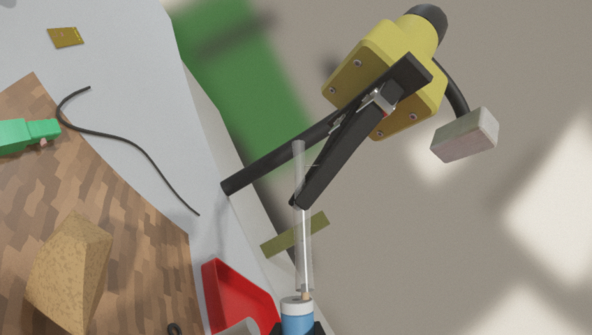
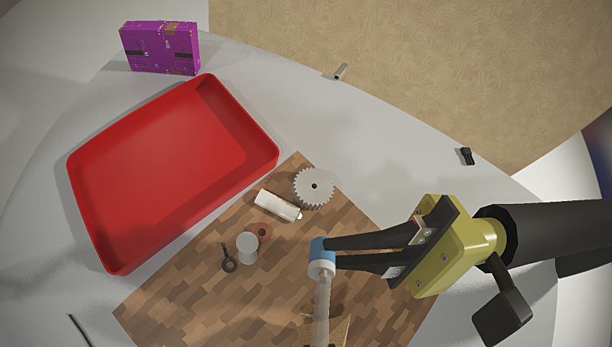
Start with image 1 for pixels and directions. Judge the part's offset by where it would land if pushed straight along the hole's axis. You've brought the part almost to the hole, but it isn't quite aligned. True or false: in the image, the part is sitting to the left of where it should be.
False
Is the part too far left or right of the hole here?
right
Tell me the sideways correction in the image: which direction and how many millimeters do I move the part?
Left, 4 mm
